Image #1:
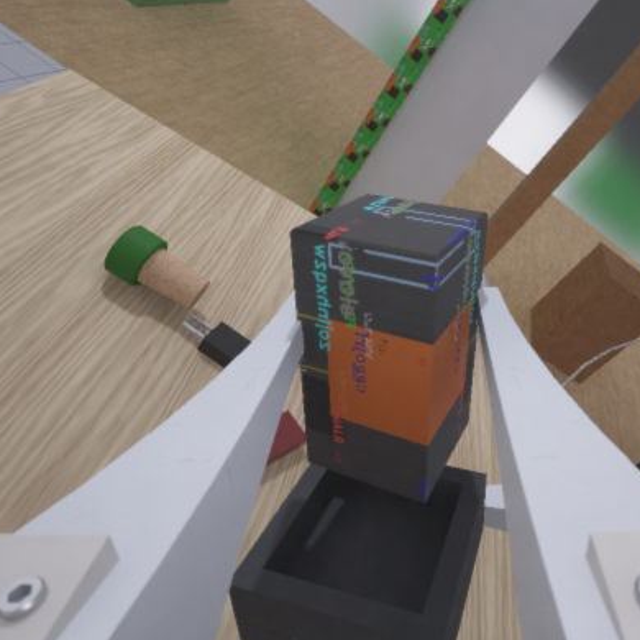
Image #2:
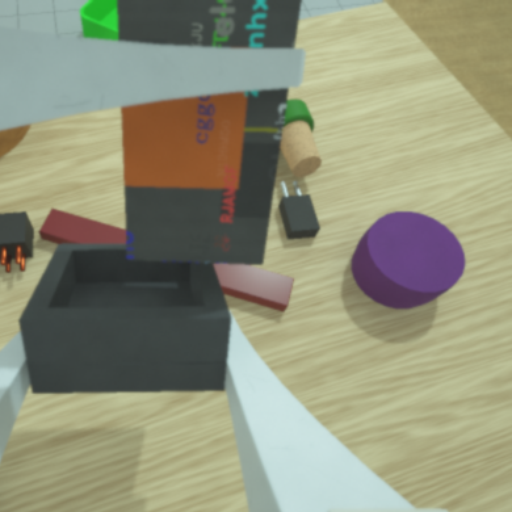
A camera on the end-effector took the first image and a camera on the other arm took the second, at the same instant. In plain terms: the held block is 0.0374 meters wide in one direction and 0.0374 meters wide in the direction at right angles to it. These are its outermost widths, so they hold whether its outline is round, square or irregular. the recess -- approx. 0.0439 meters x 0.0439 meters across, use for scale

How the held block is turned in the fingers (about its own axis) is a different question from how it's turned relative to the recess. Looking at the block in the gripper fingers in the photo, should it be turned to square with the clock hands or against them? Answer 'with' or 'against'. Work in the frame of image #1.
against
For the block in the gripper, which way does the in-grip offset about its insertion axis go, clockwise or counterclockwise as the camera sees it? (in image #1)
clockwise
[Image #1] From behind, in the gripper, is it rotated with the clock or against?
with
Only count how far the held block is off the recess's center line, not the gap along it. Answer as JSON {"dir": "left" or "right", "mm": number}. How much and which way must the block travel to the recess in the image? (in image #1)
{"dir": "left", "mm": 7}
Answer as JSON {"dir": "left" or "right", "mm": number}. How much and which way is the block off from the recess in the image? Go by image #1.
{"dir": "right", "mm": 7}
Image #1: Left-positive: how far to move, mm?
7 mm
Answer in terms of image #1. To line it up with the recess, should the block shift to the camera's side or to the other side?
the camera's side
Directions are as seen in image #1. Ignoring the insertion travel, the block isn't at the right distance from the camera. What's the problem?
It's too far from the camera.
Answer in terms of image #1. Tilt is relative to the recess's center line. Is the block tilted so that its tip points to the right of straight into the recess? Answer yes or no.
no
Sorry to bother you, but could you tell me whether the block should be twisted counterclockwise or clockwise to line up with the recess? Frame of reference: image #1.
Counterclockwise
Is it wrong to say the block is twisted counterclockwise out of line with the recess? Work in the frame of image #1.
Yes
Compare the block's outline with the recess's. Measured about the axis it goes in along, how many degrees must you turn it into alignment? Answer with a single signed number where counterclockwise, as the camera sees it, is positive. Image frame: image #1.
+6 degrees
